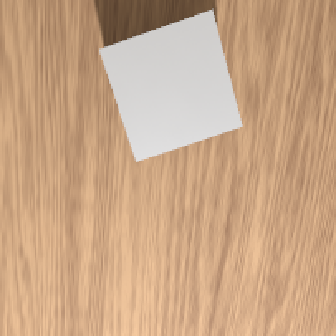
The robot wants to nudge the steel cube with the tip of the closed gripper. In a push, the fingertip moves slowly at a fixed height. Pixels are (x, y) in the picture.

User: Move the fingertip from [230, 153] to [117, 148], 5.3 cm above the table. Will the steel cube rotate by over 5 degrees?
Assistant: Yes.
